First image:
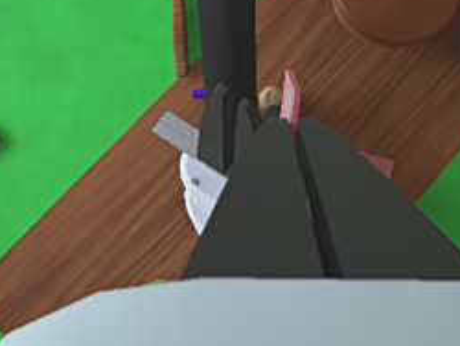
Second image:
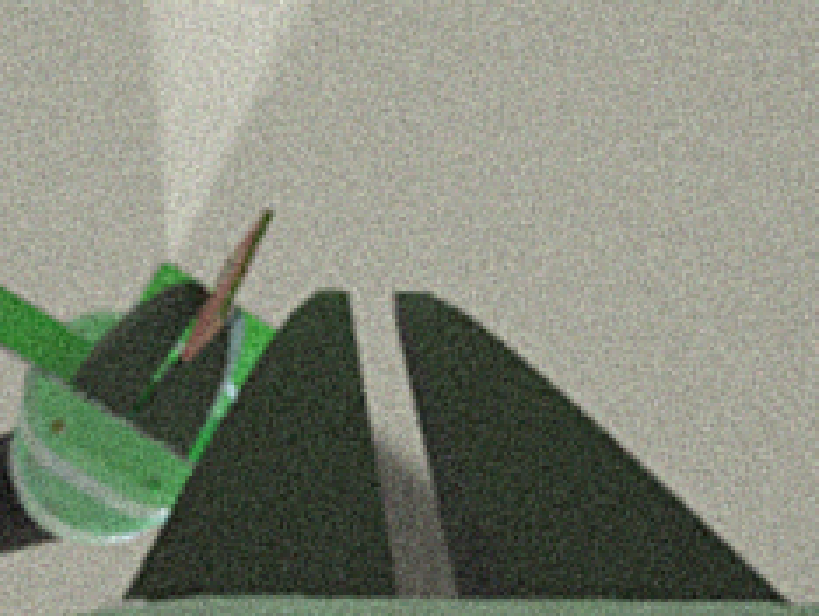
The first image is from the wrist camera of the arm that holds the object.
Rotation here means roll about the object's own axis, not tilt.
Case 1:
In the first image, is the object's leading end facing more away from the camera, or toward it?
Away
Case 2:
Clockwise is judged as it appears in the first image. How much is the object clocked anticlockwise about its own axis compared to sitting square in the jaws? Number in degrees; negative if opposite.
-5.8
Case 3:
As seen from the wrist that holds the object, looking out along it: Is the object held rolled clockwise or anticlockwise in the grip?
Clockwise
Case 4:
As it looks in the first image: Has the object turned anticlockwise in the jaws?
No
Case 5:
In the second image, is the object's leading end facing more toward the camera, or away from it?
Toward
